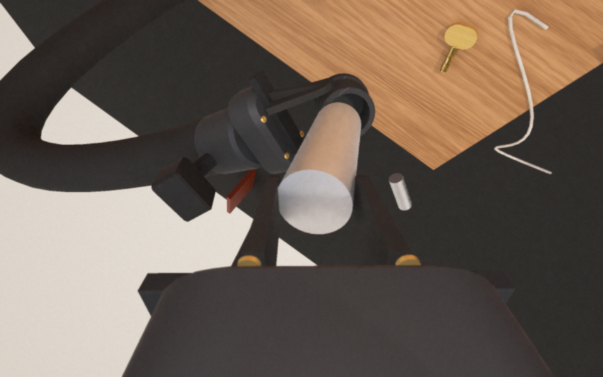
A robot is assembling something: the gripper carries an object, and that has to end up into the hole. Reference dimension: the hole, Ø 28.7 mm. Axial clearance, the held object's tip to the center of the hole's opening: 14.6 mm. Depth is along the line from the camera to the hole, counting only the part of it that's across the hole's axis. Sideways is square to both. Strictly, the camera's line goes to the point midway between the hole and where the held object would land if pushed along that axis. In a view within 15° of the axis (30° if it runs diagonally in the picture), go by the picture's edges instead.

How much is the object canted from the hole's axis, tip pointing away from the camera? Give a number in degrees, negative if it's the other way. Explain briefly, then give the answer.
Tip at (337, 125)
50 mm back along its center line: (326, 162)
If it were straight, that would be at (352, 168)
The difference has a component of 14.0 px closer to the camera
At about 1.86 px/mm, that's 14.0 / 1.86 = 7.5 mm
Its rear end leans asin(7.5 / 50) = 9° that way, so its tip points farther from the camera
Answer: 9

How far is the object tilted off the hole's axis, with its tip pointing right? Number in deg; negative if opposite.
11
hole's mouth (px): (347, 115)
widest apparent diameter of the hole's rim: 46 px
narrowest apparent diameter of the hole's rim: 41 px
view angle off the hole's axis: 23 degrees
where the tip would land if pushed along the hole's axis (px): (334, 116)
